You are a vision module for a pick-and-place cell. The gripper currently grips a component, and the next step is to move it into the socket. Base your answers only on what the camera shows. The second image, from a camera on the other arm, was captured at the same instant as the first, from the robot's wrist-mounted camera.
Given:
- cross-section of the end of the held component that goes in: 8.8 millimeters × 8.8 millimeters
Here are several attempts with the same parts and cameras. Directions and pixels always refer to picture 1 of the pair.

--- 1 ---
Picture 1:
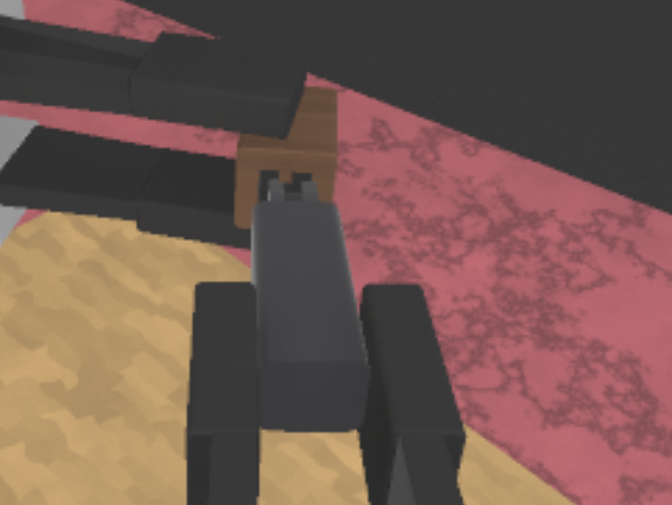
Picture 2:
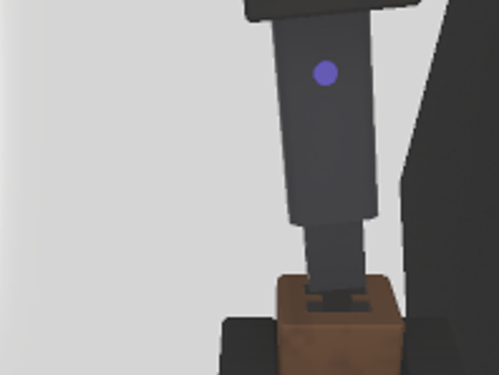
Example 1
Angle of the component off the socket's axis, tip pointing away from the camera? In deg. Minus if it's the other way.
5
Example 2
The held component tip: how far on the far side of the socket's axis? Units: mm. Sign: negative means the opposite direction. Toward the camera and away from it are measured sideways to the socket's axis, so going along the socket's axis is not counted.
0
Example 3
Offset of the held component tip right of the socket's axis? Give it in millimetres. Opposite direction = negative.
1
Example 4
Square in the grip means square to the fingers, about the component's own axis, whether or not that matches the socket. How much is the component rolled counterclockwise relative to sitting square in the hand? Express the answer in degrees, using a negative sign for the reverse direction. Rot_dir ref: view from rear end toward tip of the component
-1
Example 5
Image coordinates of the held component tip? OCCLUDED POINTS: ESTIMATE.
(291, 200)
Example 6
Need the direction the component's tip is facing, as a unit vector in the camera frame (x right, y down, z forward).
[-0.02, -0.57, 0.82]

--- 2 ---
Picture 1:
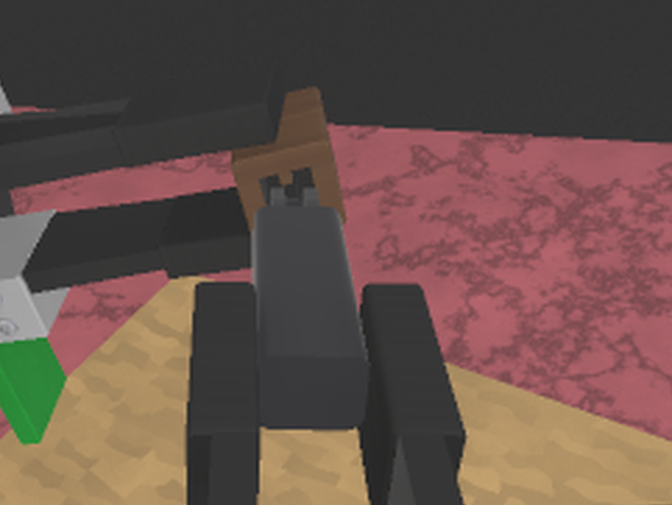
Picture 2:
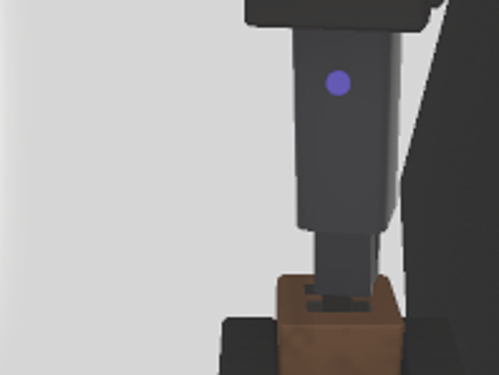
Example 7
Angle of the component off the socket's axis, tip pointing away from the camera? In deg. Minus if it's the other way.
2
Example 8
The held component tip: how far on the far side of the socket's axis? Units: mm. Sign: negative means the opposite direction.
1
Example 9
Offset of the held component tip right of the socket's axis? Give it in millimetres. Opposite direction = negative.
0
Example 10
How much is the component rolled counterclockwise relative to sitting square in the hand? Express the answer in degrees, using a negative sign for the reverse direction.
0
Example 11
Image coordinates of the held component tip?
(292, 207)
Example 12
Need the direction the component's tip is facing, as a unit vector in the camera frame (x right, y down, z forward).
[-0.01, -0.53, 0.85]

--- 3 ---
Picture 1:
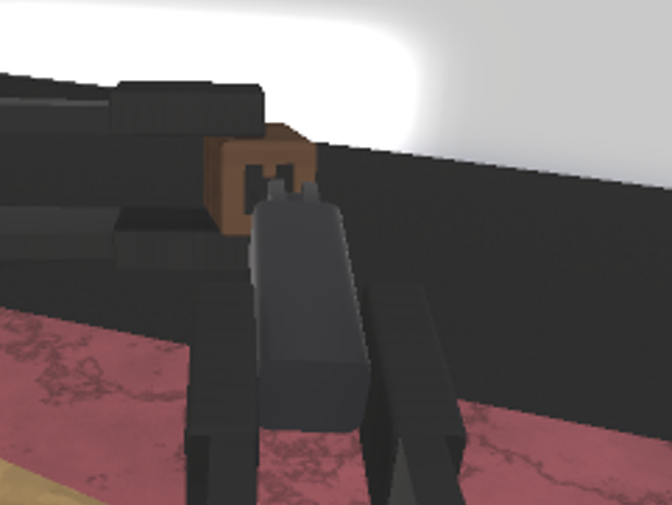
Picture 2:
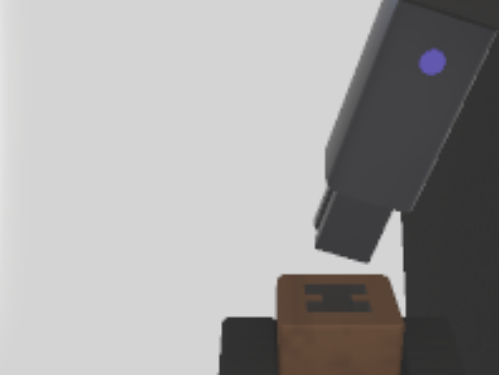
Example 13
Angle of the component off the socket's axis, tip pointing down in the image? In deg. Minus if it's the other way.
-17
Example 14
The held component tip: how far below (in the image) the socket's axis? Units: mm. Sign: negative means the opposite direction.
0
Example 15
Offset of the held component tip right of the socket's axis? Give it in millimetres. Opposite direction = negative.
2
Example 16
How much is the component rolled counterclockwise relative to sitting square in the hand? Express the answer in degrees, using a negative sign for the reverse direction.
-3
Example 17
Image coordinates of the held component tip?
(291, 200)
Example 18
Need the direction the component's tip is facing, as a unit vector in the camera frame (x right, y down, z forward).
[-0.02, -0.57, 0.82]

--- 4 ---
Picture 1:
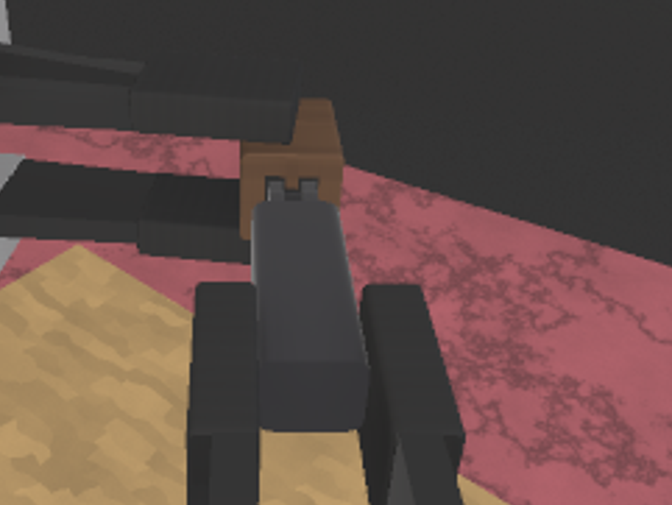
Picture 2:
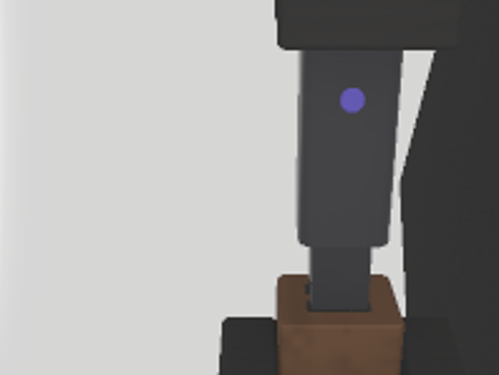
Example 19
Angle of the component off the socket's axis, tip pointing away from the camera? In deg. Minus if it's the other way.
0
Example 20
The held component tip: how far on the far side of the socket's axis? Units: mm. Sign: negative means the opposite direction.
0
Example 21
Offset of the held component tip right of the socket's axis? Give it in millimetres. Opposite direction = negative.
0
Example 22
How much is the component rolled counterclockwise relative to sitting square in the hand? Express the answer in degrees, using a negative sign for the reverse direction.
0
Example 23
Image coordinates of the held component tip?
(291, 200)
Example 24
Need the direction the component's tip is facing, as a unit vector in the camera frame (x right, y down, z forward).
[-0.02, -0.57, 0.82]
